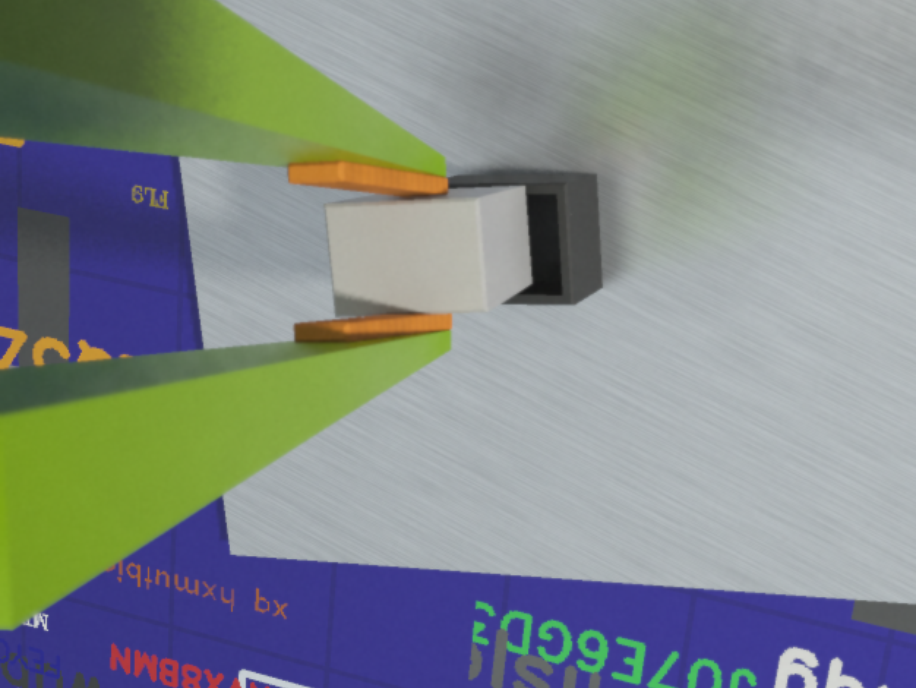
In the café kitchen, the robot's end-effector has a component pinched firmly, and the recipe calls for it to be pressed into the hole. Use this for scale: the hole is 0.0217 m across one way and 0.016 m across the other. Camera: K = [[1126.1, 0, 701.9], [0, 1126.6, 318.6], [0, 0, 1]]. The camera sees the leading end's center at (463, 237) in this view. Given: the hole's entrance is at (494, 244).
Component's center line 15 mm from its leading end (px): (433, 248)
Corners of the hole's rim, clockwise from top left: (427, 194), (556, 193), (562, 295), (435, 293)
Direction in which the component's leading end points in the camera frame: [0.07, -0.17, 0.98]
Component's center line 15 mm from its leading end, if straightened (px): (419, 252)
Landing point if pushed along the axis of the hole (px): (471, 234)
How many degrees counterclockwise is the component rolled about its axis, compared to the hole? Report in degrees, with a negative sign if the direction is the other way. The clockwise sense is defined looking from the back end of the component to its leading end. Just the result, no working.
1
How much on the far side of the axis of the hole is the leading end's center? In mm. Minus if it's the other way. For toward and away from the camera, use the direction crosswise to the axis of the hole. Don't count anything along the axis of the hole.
3.1
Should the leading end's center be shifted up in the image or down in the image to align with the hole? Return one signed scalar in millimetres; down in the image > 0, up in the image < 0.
2.8
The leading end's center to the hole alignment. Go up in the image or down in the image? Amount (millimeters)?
2.8 mm down
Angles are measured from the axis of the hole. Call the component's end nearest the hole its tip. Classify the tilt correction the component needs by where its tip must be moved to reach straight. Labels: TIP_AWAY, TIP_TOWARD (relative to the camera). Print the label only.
TIP_TOWARD
